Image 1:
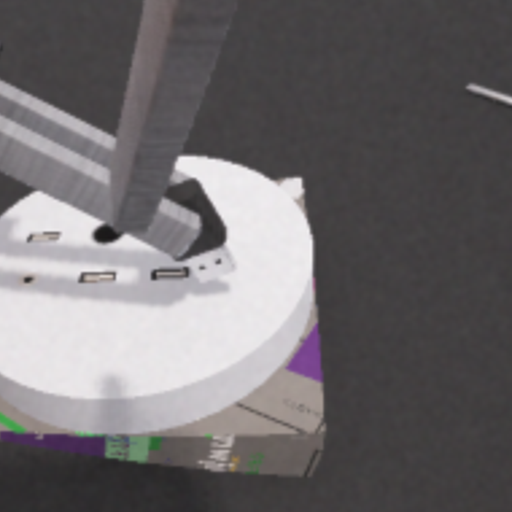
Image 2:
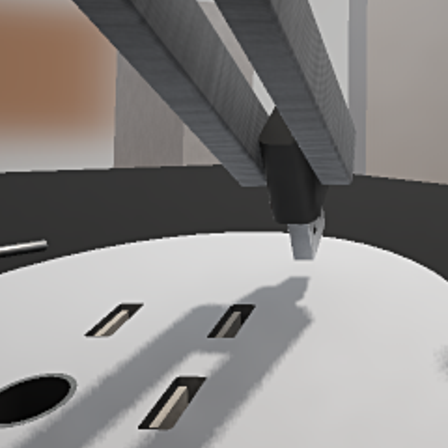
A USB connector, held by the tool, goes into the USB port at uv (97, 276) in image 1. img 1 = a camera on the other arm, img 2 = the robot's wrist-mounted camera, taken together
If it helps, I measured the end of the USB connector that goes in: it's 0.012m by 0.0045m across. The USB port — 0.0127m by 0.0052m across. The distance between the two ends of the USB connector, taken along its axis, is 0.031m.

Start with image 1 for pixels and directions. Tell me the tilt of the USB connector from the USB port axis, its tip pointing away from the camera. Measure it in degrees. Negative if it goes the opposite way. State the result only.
-5
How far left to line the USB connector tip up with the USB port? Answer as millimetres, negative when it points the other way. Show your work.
Tip at [218, 272], USB port at [97, 276]
Gap along the axis ≈ 9.4 mm
Pushed straight in, it lands at [221, 295]
Its miss has a component of 118.3 px right
Scale that way ≈ 3.13 px/mm
Offset = 118.3 / 3.13 = 37.8 mm
Final answer: 37.8
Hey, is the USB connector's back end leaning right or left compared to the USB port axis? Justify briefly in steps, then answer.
Tip at [218, 272]
30 mm back along its center line: [172, 199]
If it were straight, that would be at [208, 191]
The difference has a component of 36.4 px left
At about 3.59 px/mm, that's 36.4 / 3.59 = 10.1 mm
Its back end leans asin(10.1 / 30) = 20° that way, so its tip points right
Final answer: left
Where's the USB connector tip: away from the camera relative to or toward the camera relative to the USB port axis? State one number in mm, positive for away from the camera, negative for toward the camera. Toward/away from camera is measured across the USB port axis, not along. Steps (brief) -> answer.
Image 1: tip at [218, 272], USB port at [97, 276]
Image 2: tip at [310, 241], USB port at [174, 401]
Let g be the gap along the axis, d the offset away from image 1's camera, and s the offset to the right in image 1
s ≈ 37.8 mm
In image 1 it looks -8.6 mm out along the axis: 0.76 g + 0.64 d - 0.07 s = -8.6
In image 2 it looks 29.4 mm across the axis (right is positive): -0.97 d + 0.25 s = 29.4
Solving: g = 9.5 mm, d = -20.6 mm
Final answer: -20.6
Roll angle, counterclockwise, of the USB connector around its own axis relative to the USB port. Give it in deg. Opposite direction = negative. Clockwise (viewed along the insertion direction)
0
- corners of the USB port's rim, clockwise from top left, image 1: [80, 272], [117, 270], [115, 281], [77, 282]
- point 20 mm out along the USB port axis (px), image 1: [85, 230]
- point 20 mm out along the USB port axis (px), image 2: [165, 279]
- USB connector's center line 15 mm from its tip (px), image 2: [301, 187]
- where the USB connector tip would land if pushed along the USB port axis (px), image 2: [311, 281]
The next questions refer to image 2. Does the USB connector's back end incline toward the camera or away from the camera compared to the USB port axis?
toward
